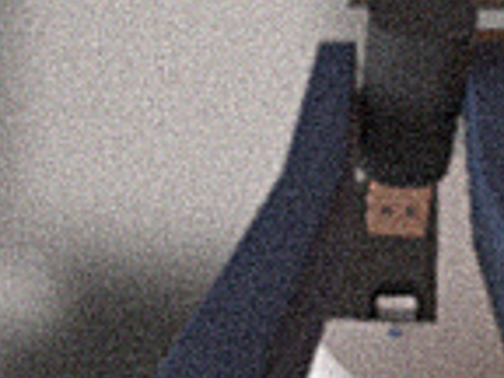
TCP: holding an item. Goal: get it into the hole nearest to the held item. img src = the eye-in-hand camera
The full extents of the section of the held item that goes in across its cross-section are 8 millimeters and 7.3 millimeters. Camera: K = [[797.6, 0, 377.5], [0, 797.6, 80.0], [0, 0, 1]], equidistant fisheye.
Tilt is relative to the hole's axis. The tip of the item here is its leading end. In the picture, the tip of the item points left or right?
left
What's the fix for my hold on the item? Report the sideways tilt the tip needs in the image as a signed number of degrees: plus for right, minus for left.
5.7°
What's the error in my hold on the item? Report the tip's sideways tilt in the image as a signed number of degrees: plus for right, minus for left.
-5.7°
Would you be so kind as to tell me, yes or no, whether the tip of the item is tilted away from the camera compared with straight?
Yes
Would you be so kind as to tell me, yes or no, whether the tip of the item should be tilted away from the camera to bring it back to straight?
No
